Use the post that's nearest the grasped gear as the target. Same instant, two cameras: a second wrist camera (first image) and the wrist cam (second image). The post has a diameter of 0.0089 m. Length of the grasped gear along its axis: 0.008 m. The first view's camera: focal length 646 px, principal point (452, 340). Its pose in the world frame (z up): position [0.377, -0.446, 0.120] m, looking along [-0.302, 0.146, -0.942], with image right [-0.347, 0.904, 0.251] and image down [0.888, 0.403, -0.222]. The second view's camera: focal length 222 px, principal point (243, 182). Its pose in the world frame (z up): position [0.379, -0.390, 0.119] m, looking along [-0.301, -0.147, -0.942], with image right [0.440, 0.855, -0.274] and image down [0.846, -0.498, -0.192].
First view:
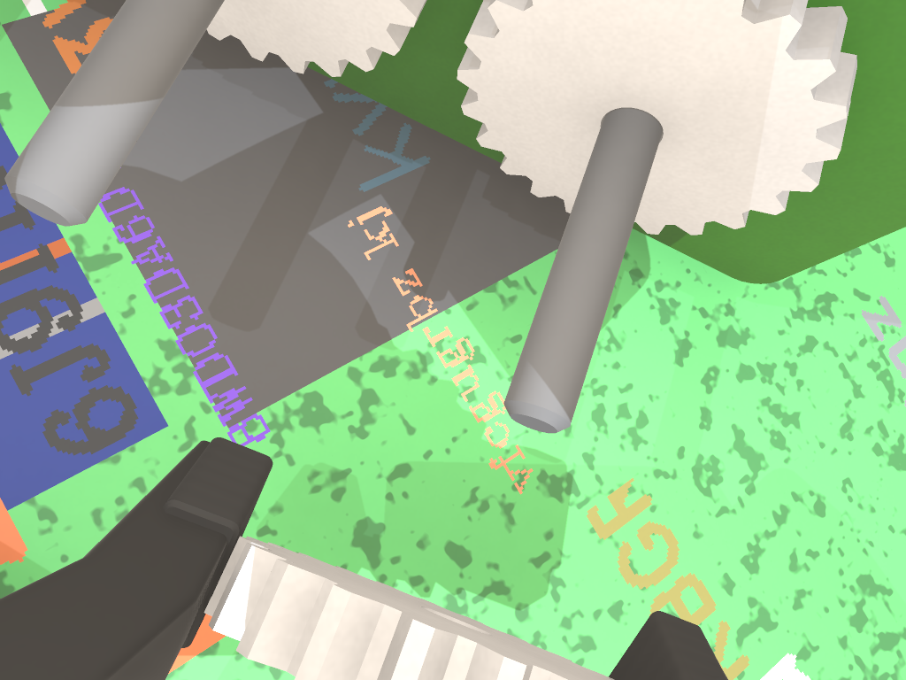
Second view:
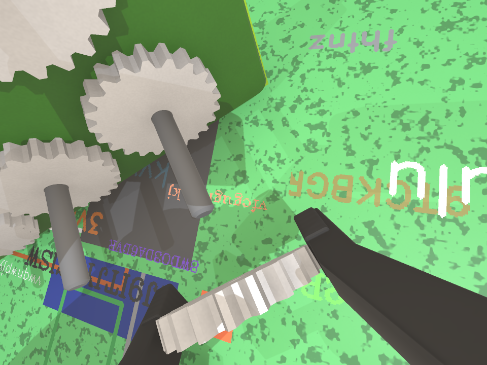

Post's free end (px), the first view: (533, 423)
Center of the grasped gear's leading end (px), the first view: (456, 620)
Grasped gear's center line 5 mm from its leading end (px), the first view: (442, 664)
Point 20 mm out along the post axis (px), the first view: (480, 581)
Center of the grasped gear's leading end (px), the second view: (236, 279)
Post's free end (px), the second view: (204, 214)
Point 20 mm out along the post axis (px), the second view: (227, 266)
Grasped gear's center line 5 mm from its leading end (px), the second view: (242, 293)
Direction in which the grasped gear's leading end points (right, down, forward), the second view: [-0.42, -0.85, 0.33]
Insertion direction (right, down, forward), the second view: [-0.44, -0.85, 0.30]
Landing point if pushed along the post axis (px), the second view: (208, 215)
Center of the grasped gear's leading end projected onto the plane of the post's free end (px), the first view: (522, 426)

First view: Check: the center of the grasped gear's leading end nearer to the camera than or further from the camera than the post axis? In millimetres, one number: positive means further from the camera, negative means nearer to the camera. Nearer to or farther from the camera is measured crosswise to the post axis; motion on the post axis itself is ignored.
3.6

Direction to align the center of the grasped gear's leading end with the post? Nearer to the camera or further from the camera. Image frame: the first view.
Nearer

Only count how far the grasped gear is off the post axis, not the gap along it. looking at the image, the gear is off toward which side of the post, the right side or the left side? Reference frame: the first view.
the left side

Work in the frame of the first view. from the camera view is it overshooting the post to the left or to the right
to the left

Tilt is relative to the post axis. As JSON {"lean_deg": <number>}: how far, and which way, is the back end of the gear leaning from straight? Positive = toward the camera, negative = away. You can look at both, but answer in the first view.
{"lean_deg": 2}

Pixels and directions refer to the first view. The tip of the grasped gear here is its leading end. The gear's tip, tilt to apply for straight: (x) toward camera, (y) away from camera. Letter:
x
